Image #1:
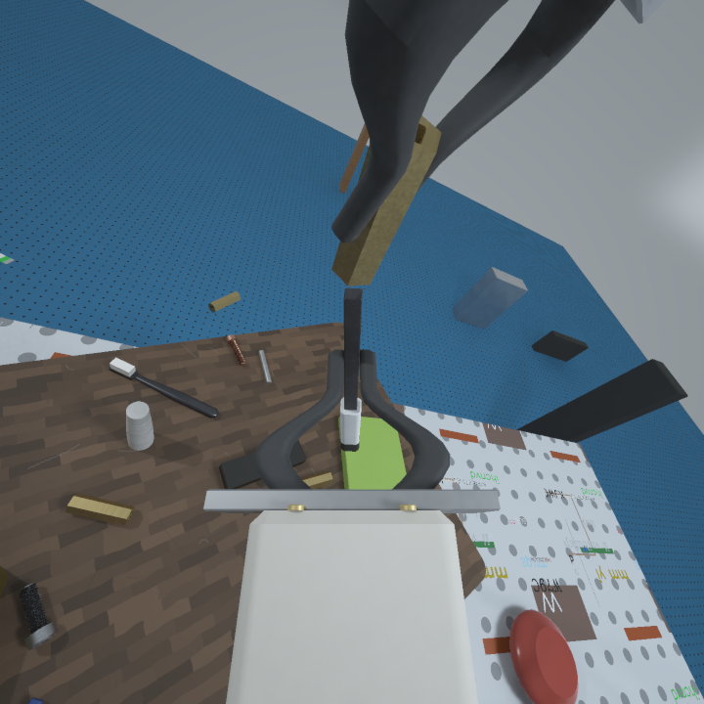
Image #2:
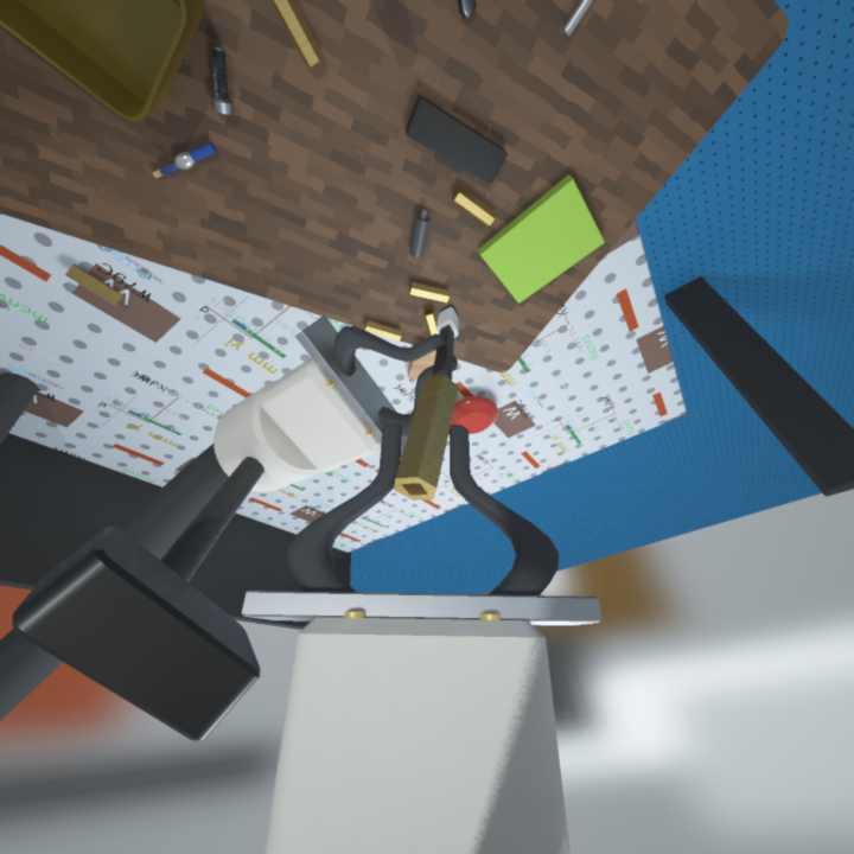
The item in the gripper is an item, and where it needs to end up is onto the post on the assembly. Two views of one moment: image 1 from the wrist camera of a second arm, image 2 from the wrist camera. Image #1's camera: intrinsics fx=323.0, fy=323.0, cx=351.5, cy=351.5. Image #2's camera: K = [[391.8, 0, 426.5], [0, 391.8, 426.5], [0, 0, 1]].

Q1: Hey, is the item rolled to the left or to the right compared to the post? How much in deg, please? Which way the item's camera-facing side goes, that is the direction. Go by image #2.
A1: right, 10 degrees
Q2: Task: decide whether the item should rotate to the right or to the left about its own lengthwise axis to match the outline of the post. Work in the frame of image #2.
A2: left
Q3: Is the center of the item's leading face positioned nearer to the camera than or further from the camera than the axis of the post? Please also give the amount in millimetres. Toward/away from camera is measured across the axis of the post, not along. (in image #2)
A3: 0.0 mm
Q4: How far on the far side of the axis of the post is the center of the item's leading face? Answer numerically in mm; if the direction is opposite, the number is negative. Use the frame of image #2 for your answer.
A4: 0.0
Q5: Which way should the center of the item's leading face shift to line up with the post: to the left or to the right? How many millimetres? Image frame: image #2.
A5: right, 0.1 mm
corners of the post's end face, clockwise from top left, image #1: (344, 287), (362, 288), (362, 299), (343, 298)
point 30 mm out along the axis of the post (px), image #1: (355, 206)
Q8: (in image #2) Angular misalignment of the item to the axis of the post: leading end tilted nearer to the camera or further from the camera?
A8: nearer
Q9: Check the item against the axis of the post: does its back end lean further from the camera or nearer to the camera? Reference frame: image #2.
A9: further
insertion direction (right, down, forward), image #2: [0.07, -0.49, 0.87]
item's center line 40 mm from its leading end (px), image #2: (418, 474)
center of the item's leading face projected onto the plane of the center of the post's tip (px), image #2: (441, 378)
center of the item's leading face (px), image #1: (353, 269)
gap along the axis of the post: 9.7 mm
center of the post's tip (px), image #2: (442, 378)
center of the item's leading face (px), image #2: (440, 388)
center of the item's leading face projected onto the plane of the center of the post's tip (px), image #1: (353, 293)
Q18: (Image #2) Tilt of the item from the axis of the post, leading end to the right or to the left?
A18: right
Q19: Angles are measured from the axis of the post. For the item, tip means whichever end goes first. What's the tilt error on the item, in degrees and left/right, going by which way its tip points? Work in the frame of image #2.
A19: 6° right
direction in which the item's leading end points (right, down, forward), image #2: [0.20, -0.76, 0.61]
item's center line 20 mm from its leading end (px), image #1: (372, 223)
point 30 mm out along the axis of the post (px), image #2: (438, 412)
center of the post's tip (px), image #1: (353, 293)
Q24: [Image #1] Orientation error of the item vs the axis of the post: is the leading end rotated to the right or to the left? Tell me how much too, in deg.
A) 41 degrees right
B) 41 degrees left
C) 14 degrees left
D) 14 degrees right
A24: C
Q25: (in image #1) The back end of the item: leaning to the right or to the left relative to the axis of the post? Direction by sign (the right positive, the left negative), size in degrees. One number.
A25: +14
